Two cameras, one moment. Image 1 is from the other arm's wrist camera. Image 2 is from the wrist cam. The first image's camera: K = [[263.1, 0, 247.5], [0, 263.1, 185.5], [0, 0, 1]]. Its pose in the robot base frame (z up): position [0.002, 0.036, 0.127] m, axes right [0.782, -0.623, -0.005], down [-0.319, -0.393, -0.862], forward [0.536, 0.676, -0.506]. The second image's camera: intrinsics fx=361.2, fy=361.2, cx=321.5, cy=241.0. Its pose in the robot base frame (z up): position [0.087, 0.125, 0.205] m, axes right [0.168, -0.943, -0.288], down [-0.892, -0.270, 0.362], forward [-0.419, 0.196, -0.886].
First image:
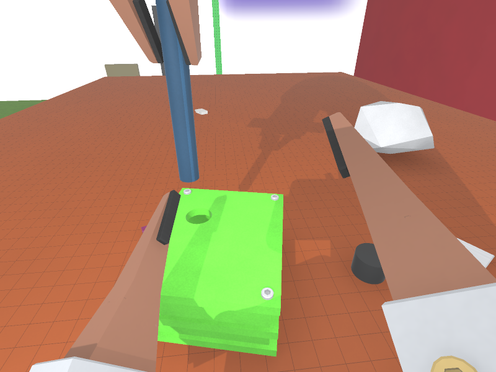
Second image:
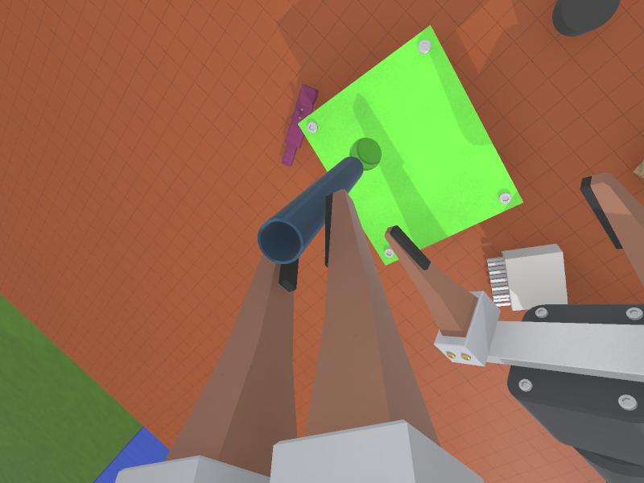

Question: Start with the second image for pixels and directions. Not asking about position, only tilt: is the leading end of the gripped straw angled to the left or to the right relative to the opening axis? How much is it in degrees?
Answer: 2° left
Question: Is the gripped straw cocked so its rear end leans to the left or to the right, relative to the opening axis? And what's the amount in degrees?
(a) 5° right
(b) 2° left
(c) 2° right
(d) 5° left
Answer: c
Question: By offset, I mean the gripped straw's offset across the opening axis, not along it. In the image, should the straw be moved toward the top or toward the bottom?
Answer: Top
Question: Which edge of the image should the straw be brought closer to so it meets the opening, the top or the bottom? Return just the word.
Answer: top
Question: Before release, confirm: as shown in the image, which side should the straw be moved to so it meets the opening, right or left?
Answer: Right
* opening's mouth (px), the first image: (198, 215)
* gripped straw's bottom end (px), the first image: (189, 177)
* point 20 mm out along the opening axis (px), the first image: (195, 186)
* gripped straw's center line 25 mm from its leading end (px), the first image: (184, 132)
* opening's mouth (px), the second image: (365, 154)
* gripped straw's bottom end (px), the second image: (351, 169)
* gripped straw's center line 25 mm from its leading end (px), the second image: (337, 182)
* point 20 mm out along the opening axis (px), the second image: (356, 161)
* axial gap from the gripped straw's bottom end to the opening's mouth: 25.8 mm
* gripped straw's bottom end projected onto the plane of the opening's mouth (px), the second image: (363, 159)
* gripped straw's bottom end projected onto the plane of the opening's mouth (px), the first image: (194, 216)
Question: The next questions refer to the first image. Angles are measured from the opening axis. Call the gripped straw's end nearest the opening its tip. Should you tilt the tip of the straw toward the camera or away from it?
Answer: toward
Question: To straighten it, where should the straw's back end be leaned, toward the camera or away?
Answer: It should be leaned away from the camera.
